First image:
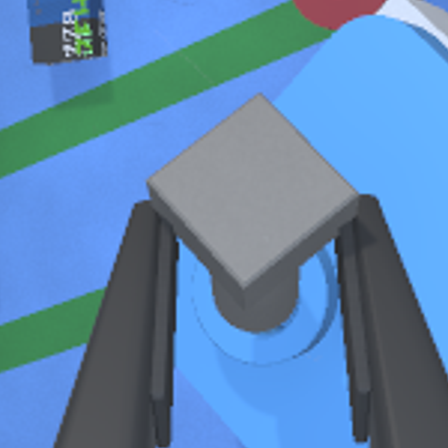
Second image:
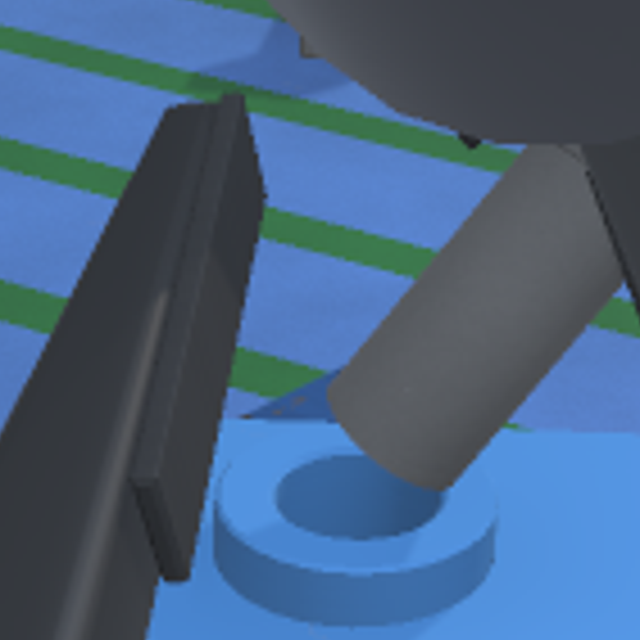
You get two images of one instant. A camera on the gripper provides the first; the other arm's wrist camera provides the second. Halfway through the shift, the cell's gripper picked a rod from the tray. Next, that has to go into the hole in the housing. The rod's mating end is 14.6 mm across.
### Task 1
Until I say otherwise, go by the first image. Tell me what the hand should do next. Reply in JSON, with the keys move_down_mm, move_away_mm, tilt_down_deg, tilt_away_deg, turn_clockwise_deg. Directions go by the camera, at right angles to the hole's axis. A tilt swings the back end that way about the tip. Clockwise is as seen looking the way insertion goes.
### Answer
{"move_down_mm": 0.3, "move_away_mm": 3.0, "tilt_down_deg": 18, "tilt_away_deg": 29, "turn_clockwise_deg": 0}
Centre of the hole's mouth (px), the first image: (256, 292)
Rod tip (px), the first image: (255, 291)
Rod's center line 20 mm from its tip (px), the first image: (254, 250)
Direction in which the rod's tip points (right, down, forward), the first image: [0.03, 0.39, 0.92]
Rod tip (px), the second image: (392, 433)
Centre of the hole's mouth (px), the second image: (358, 491)
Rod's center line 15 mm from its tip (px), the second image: (492, 313)
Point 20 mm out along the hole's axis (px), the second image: (369, 299)
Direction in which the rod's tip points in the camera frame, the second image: [-0.63, 0.75, 0.19]
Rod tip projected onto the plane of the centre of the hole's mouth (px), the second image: (388, 499)
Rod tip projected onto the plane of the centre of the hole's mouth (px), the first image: (271, 286)
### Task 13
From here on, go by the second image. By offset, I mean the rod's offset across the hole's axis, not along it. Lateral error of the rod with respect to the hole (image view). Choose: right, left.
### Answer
Right
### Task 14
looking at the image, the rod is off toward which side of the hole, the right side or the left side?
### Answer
the right side
